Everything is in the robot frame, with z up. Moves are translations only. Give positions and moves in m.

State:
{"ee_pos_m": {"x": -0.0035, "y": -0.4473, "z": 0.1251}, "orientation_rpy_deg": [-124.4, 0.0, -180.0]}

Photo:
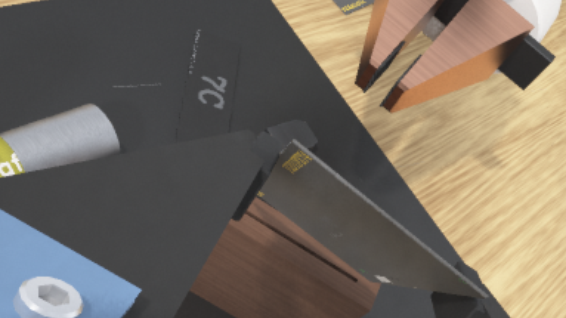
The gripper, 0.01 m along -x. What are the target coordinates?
{"x": -0.0135, "y": -0.4473, "z": 0.1251}
